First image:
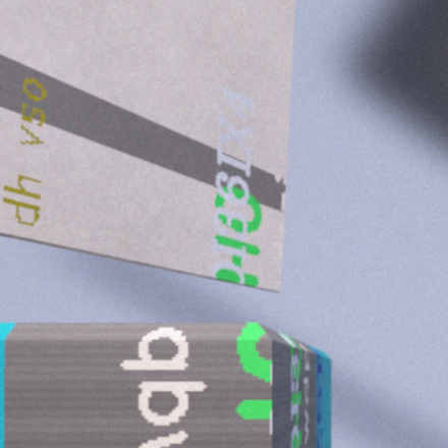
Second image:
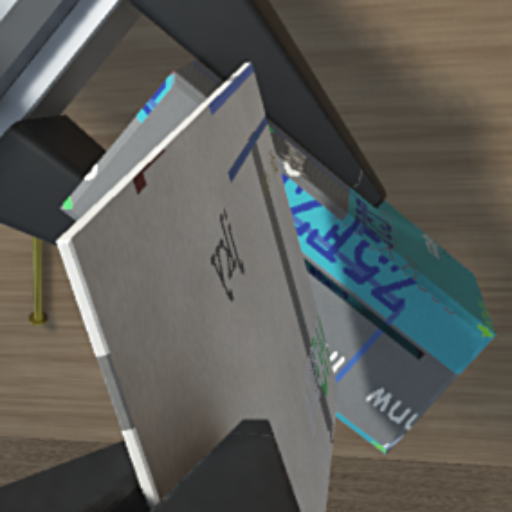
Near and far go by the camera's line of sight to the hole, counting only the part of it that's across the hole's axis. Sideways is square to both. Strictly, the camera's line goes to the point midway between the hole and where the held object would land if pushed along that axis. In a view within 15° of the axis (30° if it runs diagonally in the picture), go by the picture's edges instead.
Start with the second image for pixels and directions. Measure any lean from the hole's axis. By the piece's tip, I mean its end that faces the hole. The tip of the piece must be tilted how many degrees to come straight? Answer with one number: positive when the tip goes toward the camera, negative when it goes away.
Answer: -3°
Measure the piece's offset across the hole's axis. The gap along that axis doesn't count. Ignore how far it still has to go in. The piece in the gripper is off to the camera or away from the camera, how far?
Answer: To the camera, 6.7 mm.
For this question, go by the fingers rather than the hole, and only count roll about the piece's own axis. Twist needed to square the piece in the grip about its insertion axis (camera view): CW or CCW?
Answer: CW
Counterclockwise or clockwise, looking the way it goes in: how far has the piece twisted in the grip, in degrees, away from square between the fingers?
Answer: counterclockwise, 11 degrees
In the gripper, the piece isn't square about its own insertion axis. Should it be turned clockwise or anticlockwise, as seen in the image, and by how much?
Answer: clockwise, 11°
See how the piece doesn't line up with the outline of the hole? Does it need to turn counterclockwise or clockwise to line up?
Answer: counterclockwise
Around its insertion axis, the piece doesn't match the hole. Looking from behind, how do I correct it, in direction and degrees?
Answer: Counter-clockwise by 37°
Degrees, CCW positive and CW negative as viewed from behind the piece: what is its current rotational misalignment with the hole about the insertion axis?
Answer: -37°
